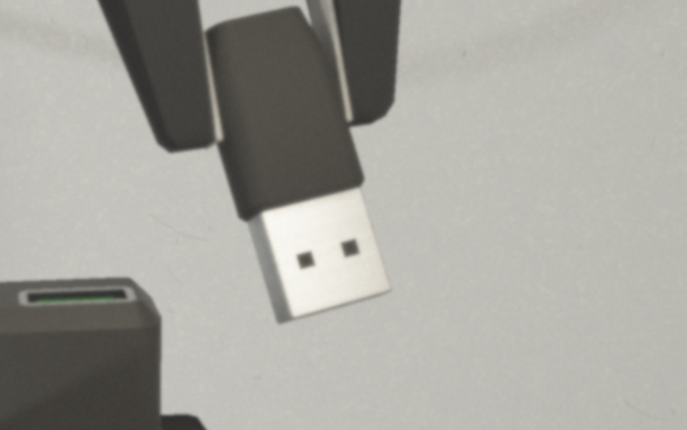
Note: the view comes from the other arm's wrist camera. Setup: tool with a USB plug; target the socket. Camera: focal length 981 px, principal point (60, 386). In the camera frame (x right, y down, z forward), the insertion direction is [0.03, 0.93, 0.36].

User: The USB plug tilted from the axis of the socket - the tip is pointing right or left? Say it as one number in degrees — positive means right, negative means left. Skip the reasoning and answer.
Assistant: 18
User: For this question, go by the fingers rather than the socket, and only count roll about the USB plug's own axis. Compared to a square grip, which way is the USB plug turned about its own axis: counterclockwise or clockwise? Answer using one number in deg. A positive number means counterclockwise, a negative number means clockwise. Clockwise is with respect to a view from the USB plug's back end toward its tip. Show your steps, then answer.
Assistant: Across its tip, its midline runs from (284, 322) to (383, 294)
Square in the fingers, that would run from (284, 322) to (383, 294)
So it's rolled about 0°
Final answer: 0
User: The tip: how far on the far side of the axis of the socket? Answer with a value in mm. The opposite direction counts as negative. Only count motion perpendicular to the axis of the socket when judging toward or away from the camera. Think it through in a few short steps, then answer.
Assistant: Tip at (334, 308), socket at (76, 296)
Gap along the axis ≈ 2.0 mm
Pushed straight in, it lands at (332, 325)
Its miss has a component of 26.0 px closer to the camera
Scale that way ≈ 2.47 px/mm
Offset = 26.0 / 2.47 = 10.5 mm
Final answer: -10.5
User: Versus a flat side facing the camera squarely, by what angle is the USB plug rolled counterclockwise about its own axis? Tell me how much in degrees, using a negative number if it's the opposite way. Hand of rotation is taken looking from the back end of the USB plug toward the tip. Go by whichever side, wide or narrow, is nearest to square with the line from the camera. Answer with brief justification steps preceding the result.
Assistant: Across its tip, its midline runs from (284, 322) to (383, 294)
Square to the camera, that would run from (280, 324) to (390, 291)
So it's rolled about 26° counterclockwise
Final answer: 26
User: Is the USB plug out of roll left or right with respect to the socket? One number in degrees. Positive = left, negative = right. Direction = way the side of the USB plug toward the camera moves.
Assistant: -10
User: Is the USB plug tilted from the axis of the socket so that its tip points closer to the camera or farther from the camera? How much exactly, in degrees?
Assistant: Closer, 21°
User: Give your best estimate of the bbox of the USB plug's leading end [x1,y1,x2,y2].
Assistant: [276, 291, 393, 325]
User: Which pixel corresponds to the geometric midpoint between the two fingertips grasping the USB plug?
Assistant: (278, 135)
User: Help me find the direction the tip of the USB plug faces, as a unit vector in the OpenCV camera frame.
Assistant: [0.28, 0.96, -0.04]
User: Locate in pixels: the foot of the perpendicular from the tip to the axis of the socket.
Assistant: (76, 280)
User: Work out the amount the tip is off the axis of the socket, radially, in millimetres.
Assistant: 31.4 mm
